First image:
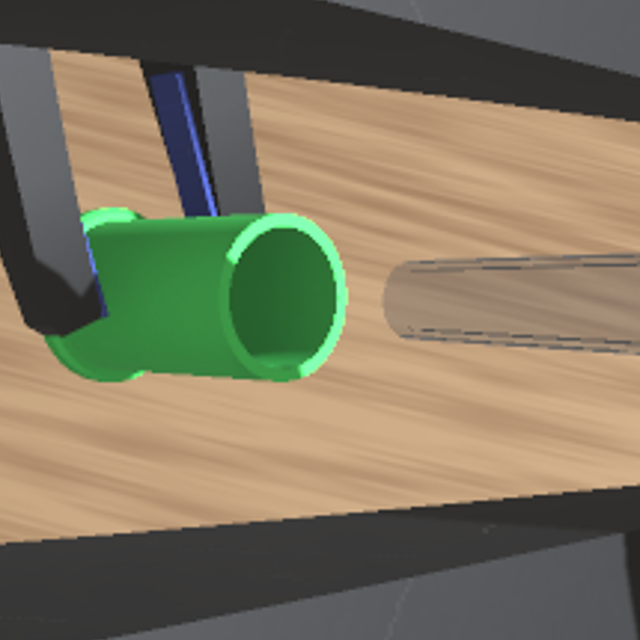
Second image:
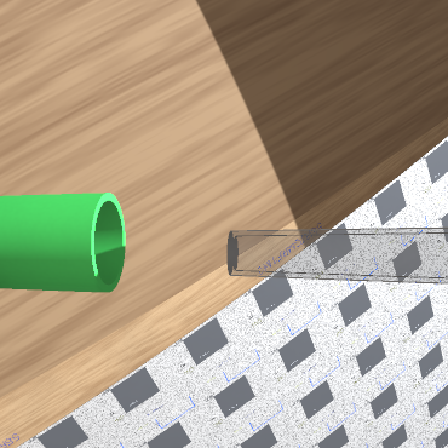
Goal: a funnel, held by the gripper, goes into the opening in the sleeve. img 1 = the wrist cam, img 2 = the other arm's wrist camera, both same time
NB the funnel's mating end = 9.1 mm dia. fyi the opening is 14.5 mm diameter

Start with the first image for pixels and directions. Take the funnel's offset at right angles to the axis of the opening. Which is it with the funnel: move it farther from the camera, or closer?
Move it farther from the camera, 1.7 mm.
